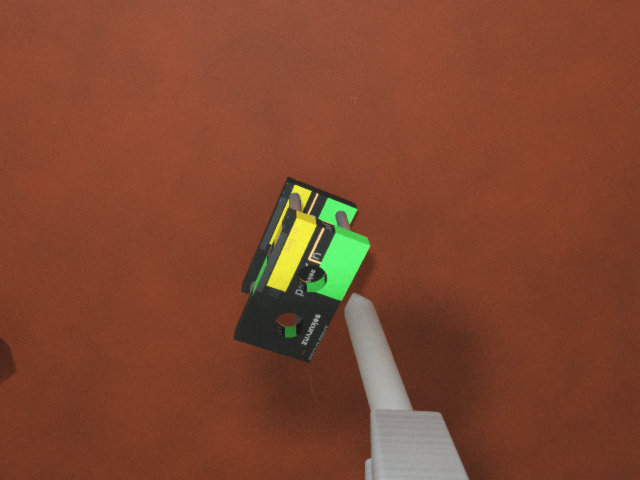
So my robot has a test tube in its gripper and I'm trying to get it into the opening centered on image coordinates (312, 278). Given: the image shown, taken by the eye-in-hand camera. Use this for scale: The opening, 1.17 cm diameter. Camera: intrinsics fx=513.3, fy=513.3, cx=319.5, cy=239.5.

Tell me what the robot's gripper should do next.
Tilt the test tube's back end 3° to the left, pivoting on its leading end. Move the test tube 14.8 mm to the left and 6.5 mm toward the viewer. Then push it straight in.

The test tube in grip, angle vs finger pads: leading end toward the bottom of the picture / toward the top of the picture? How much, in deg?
up, 1°
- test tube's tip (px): (354, 296)
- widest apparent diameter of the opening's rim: 31 px
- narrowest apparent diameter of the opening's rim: 27 px
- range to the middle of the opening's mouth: 19.6 cm
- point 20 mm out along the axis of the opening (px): (314, 307)
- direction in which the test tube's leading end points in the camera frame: [-0.11, -0.43, 0.89]
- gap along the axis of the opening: 6.9 mm
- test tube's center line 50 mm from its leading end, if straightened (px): (376, 386)
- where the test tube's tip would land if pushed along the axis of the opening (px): (352, 287)
